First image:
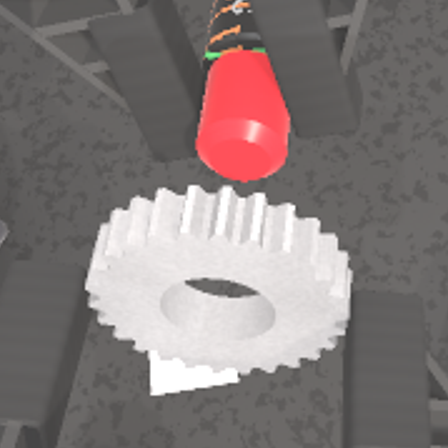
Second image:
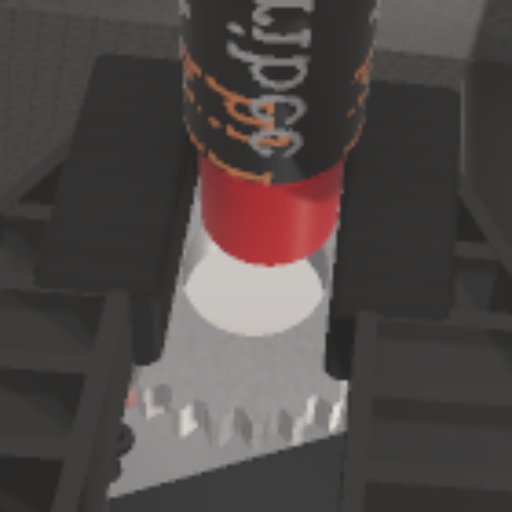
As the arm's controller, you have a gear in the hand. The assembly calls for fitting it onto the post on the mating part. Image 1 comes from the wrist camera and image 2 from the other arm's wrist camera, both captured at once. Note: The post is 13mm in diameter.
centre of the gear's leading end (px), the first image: (225,266)
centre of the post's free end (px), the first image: (239,160)
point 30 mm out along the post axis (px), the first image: (215,339)
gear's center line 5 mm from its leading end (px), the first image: (220,297)
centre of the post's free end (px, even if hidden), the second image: (269,216)
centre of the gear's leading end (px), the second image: (256,269)
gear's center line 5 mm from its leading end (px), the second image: (254,291)
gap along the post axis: 17 mm
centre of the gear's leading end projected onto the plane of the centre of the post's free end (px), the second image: (259,189)
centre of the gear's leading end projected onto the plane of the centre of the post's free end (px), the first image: (237,174)
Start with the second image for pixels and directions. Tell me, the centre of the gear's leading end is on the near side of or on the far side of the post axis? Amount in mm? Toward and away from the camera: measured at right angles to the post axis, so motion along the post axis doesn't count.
far side, 3 mm
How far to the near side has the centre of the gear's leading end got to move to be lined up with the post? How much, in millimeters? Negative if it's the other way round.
3
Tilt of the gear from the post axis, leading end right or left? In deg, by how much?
right, 1 deg
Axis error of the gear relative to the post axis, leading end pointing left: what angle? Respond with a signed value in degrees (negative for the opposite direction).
-1
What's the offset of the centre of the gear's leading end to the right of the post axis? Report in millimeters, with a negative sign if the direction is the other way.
-1
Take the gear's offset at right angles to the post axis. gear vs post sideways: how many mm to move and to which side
1 mm, right
